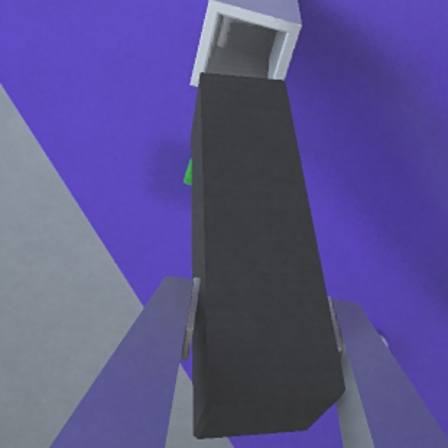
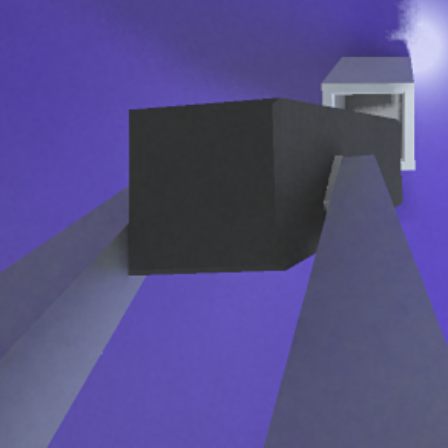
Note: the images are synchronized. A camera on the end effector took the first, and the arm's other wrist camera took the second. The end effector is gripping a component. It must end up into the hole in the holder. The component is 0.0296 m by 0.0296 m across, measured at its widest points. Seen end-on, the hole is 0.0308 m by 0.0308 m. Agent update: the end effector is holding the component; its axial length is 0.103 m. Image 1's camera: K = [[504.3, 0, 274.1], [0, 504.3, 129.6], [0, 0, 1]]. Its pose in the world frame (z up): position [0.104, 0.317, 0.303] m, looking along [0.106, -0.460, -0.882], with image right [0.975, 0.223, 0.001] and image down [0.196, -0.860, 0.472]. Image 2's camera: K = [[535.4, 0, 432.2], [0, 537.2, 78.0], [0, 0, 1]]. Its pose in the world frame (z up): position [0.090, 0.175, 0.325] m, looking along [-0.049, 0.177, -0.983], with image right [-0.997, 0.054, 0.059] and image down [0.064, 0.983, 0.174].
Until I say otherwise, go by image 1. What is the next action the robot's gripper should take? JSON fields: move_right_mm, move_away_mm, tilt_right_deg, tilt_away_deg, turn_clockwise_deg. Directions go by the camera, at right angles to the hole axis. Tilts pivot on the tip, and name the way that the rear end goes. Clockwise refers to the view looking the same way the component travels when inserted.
{"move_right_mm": 0.3, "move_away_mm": -0.4, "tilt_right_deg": -10, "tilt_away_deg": -18, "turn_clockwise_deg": 4}
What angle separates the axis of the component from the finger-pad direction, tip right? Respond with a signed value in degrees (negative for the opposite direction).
-10
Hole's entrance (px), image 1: [244, 56]
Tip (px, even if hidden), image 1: [236, 104]
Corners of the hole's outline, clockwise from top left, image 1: [218, 14], [286, 33], [267, 94], [203, 78]
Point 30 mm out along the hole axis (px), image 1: [240, 82]
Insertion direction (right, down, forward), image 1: [0.00, -0.47, 0.88]
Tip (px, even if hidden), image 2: [361, 163]
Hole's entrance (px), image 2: [368, 127]
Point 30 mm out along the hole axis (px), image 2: [364, 147]
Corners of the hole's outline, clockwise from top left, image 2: [333, 94], [402, 94], [403, 159], [335, 160]
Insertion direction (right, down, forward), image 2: [-0.06, -0.17, 0.98]
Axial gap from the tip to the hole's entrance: 50.4 mm
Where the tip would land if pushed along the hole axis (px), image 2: [369, 126]
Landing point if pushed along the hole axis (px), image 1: [243, 57]
